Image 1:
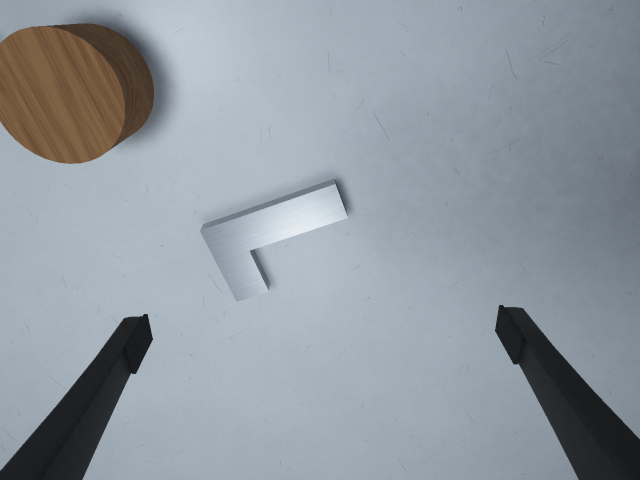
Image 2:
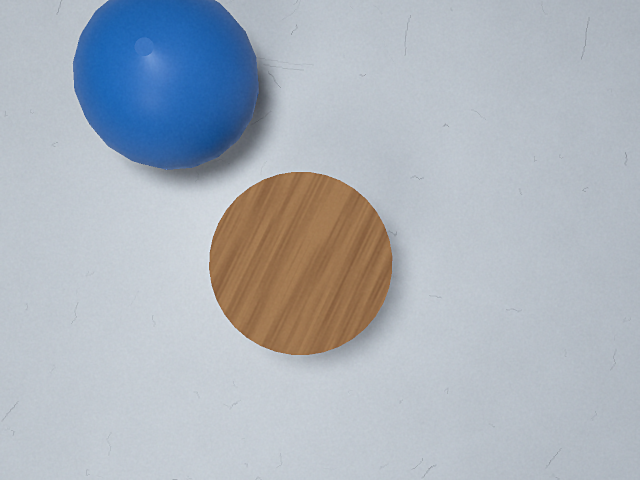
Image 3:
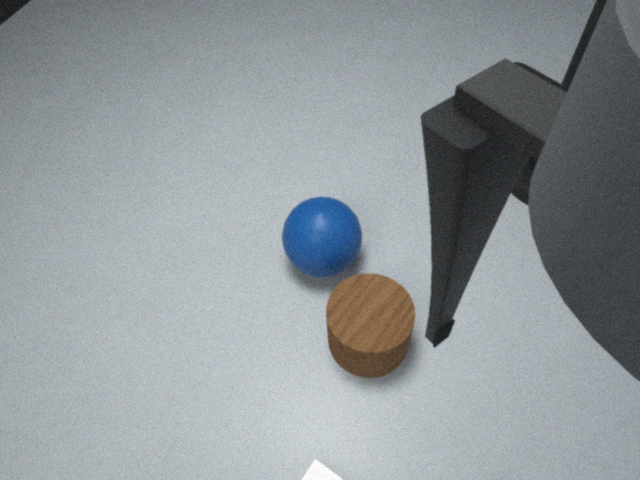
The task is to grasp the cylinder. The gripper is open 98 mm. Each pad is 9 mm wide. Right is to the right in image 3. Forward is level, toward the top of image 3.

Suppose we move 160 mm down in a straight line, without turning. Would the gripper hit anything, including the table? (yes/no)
no
